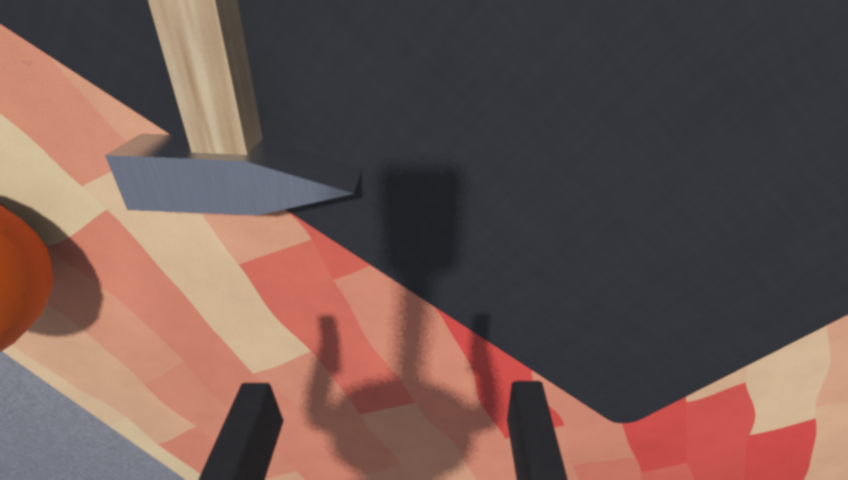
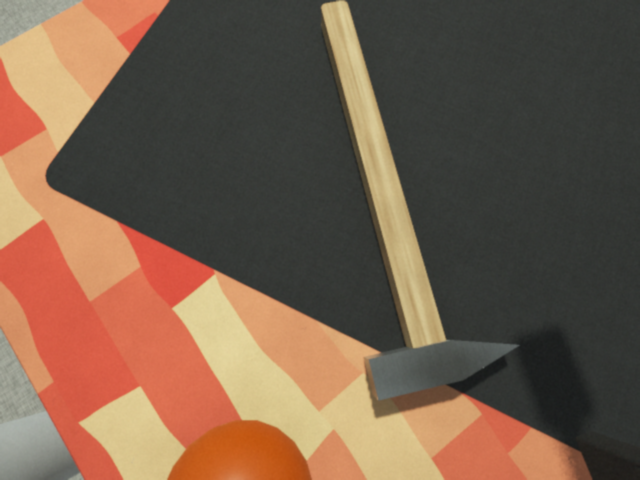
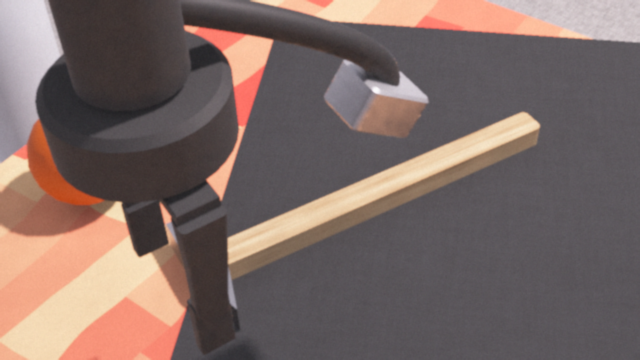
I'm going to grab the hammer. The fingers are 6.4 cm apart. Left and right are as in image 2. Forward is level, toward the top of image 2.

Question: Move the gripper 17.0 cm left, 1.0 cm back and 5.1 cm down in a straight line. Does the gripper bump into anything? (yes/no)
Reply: yes
